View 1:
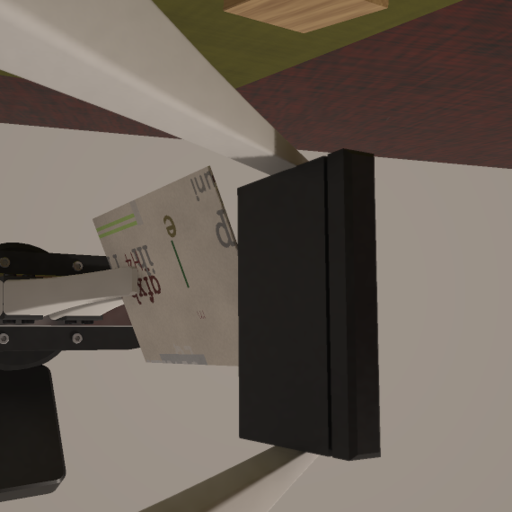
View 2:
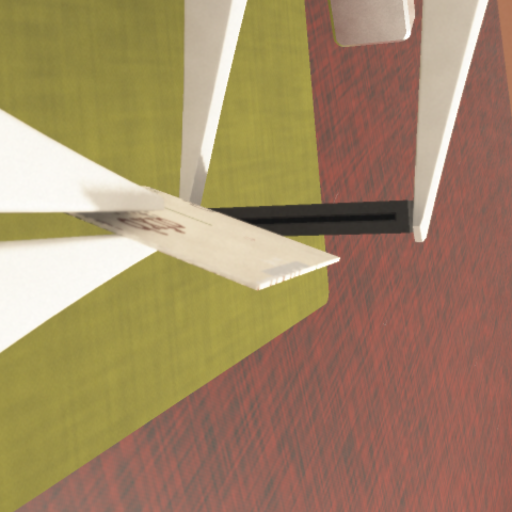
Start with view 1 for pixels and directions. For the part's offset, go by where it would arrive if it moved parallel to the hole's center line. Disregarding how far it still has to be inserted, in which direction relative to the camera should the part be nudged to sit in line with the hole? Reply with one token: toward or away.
toward

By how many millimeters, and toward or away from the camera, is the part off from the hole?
1 mm away from the camera.

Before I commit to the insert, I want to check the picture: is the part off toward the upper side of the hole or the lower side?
It's off toward the upper side in the picture.

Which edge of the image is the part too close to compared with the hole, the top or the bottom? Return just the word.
top

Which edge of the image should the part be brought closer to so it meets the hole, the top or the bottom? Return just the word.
bottom
